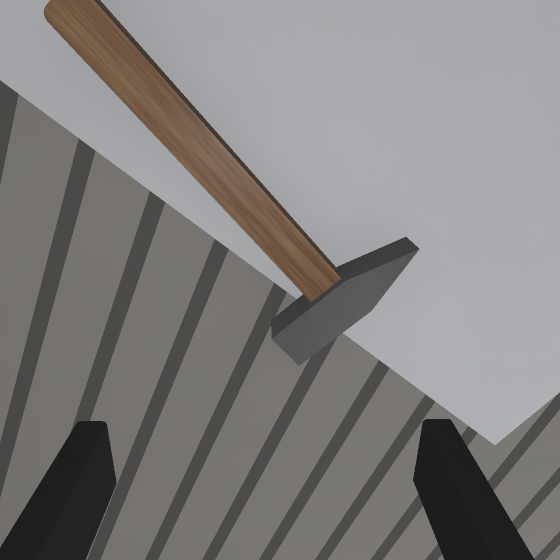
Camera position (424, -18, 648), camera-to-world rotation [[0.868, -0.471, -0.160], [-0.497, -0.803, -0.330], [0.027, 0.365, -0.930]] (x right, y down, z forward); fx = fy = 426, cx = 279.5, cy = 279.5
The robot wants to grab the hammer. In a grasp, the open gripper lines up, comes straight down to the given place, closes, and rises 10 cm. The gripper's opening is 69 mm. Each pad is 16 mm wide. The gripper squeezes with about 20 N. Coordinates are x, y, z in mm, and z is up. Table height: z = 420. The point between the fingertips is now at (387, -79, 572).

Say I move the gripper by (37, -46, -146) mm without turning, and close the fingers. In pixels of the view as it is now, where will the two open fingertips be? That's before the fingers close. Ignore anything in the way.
(303, 289) and (424, 289)

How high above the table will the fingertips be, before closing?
6 mm

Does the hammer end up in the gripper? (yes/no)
no
